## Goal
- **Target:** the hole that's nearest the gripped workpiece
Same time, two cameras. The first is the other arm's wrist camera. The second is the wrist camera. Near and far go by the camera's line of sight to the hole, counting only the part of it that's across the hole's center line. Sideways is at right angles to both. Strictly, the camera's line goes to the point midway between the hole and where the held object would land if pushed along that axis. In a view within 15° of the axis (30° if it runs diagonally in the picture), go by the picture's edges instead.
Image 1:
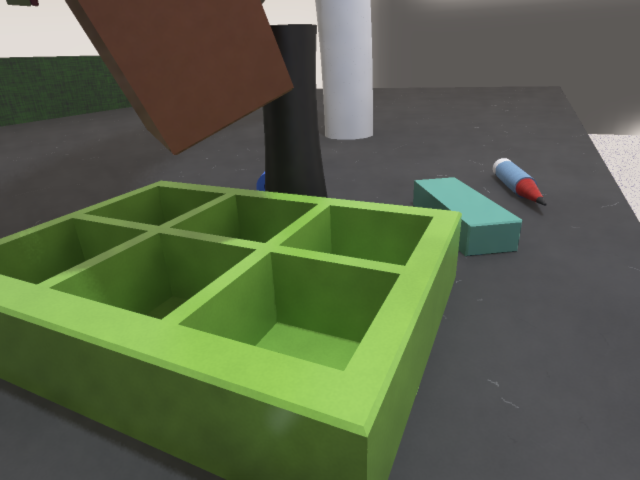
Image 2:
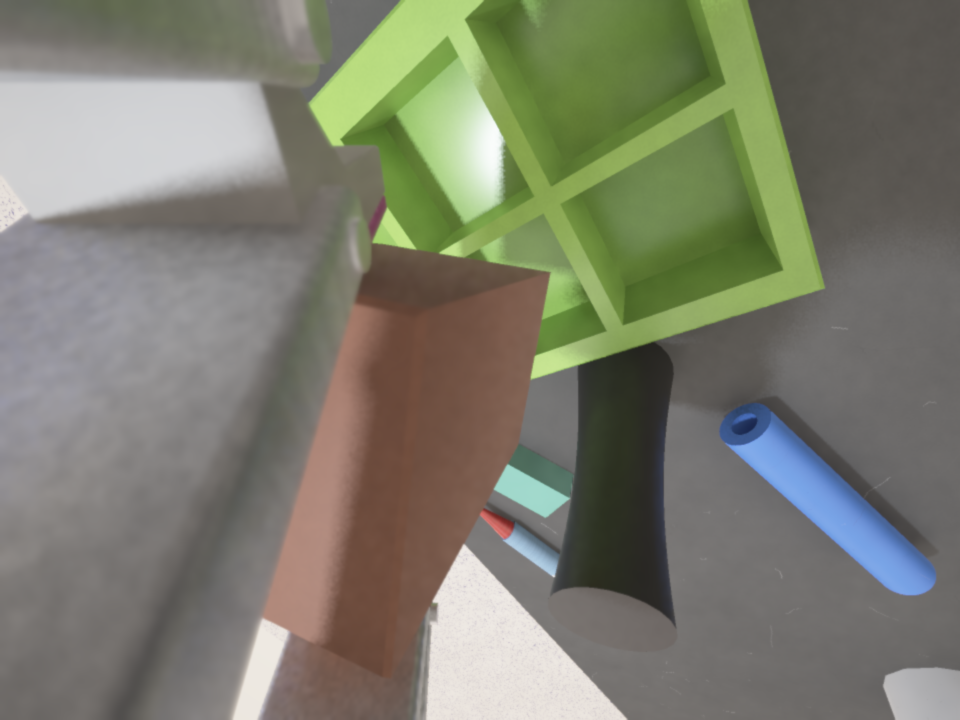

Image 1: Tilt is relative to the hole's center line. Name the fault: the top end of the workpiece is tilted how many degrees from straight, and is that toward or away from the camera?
10 degrees toward the camera

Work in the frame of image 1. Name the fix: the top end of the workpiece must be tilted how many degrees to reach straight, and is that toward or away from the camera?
10 degrees away from the camera

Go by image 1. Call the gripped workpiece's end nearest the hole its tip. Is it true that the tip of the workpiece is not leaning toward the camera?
Yes

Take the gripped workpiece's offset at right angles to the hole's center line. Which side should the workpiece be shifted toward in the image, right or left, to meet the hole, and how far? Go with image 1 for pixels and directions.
Right, 8.2 mm

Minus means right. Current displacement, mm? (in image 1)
8.2 mm

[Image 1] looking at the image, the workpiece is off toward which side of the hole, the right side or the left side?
the left side

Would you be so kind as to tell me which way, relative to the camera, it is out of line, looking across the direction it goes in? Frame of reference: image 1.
Toward the camera

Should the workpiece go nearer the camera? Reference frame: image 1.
No

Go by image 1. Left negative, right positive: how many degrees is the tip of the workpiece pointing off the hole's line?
20°

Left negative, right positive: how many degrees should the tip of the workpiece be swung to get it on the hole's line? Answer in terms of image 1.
-20°
